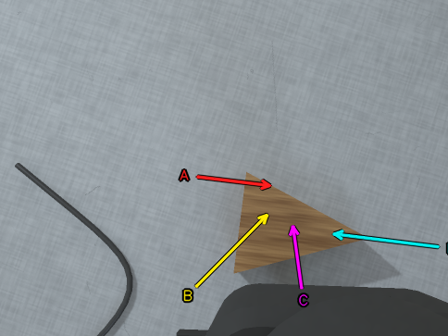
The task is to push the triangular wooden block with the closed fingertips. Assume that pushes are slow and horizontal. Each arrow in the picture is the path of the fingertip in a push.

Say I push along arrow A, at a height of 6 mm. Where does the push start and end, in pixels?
From (197, 176) to (269, 185)

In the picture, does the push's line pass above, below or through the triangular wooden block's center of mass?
Above it

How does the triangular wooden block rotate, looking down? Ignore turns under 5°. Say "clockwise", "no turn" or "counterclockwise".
clockwise
